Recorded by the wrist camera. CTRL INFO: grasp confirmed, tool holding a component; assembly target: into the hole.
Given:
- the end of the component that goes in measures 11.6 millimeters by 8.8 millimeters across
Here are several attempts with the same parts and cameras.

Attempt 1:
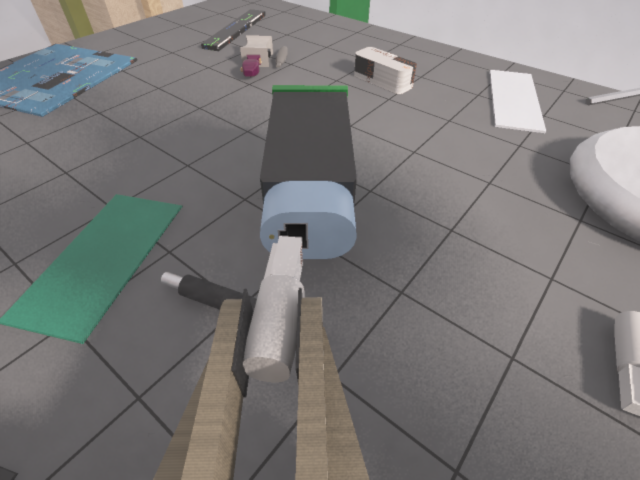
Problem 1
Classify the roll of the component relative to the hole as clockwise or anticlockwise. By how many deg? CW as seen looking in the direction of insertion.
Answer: anticlockwise, 0.1°
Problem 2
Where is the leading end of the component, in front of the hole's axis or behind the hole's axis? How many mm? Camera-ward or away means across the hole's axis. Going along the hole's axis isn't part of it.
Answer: in front, 9.6 mm
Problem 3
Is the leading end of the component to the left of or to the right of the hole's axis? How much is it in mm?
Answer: left, 1.3 mm
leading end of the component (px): [291, 249]
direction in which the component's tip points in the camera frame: [0.10, -0.72, 0.69]

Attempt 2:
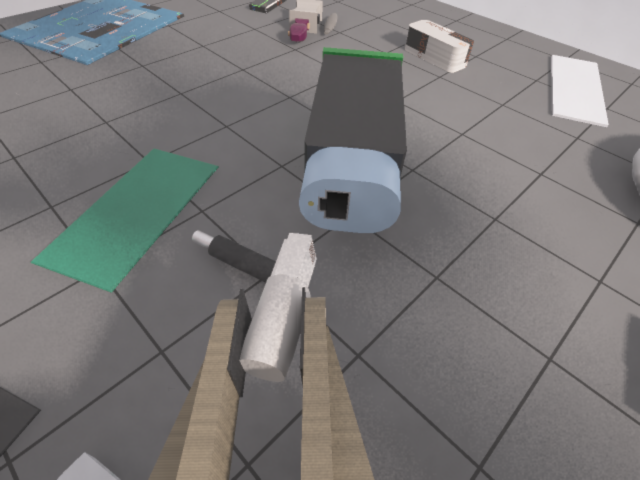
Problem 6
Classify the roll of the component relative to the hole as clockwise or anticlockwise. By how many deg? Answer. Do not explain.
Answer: anticlockwise, 8.6°
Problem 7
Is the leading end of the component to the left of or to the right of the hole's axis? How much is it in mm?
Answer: left, 8.5 mm
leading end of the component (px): [303, 245]
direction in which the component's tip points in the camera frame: [0.23, -0.77, 0.60]

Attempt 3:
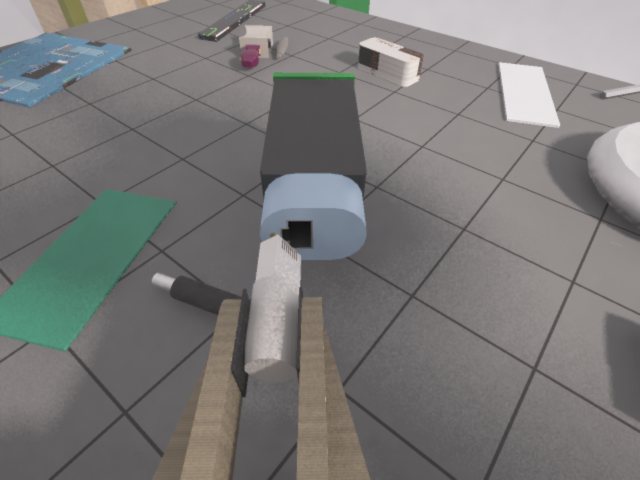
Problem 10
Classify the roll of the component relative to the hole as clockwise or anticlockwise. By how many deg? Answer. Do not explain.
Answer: anticlockwise, 34.1°
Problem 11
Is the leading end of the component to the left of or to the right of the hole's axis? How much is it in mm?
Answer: left, 5.6 mm
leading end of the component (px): [281, 248]
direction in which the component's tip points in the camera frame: [-0.01, -0.73, 0.69]

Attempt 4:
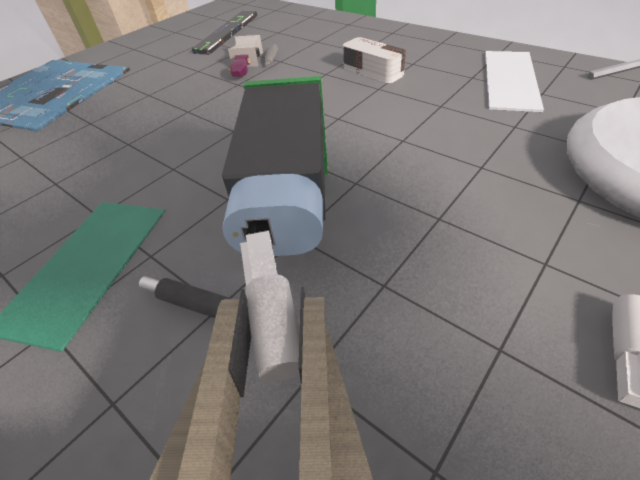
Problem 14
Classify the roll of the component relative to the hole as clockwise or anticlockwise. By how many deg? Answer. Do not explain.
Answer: clockwise, 2.5°
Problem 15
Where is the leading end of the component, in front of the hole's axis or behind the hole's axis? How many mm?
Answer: in front, 9.0 mm
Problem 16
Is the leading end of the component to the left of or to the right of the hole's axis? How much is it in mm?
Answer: right, 0.3 mm
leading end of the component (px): [260, 243]
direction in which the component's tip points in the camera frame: [-0.23, -0.80, 0.56]

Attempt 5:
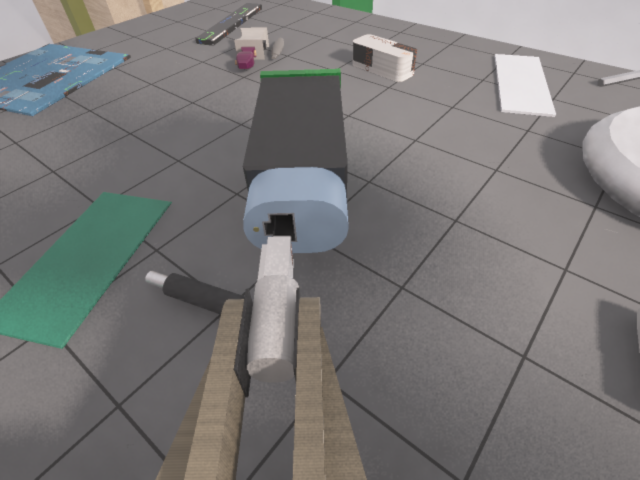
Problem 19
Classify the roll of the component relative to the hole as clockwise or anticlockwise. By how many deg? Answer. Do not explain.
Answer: 0.0°
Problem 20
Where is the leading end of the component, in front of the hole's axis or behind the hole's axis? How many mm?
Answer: 0.0 mm
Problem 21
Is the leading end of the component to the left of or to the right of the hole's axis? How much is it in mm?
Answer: 0.0 mm
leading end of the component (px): [281, 249]
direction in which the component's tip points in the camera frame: [-0.01, -0.72, 0.69]

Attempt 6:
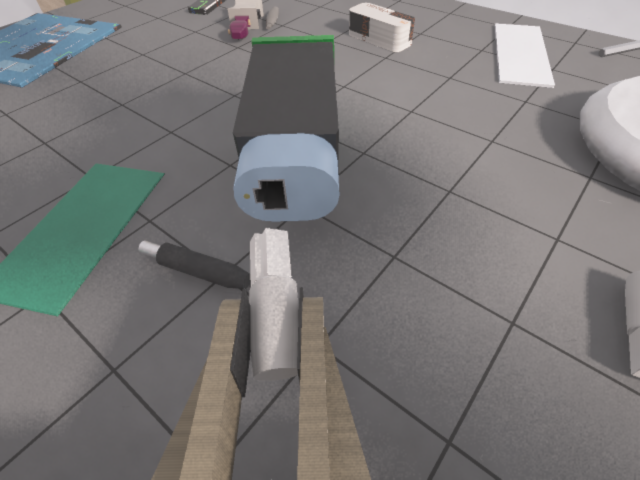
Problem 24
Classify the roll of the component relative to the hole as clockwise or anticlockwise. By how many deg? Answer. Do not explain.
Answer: clockwise, 25.5°
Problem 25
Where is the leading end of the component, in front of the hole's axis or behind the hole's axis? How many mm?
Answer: behind, 1.9 mm
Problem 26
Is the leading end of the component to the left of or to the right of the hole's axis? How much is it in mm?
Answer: right, 0.3 mm
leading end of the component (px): [270, 239]
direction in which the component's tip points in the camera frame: [-0.12, -0.85, 0.51]

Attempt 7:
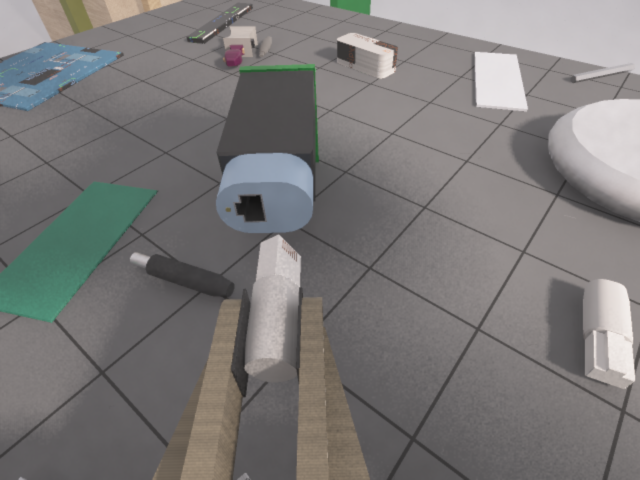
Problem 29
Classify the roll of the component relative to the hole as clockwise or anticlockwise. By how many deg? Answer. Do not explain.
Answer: anticlockwise, 30.0°
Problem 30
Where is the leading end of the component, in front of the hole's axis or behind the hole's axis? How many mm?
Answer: in front, 5.4 mm
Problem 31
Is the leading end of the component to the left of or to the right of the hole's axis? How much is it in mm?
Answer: right, 10.8 mm
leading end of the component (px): [281, 249]
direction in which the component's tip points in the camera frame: [-0.01, -0.72, 0.69]

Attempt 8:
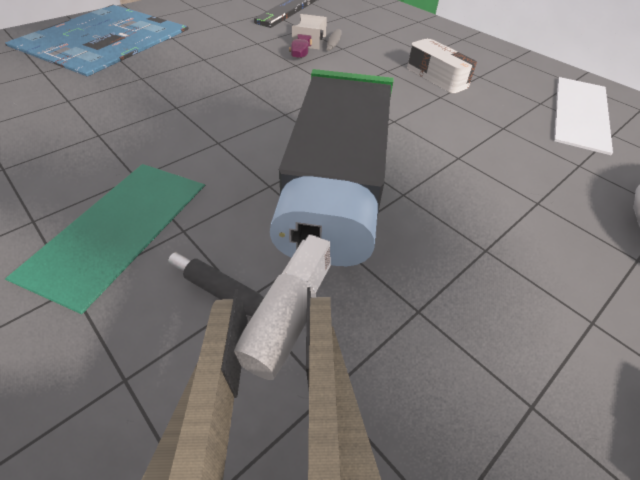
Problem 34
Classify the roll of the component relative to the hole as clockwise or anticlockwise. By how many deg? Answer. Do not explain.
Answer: anticlockwise, 3.2°
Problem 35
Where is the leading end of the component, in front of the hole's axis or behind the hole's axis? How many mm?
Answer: in front, 4.1 mm
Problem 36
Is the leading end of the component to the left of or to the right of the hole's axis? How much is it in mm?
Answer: right, 4.4 mm
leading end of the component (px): [320, 250]
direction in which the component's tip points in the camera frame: [0.42, -0.71, 0.57]
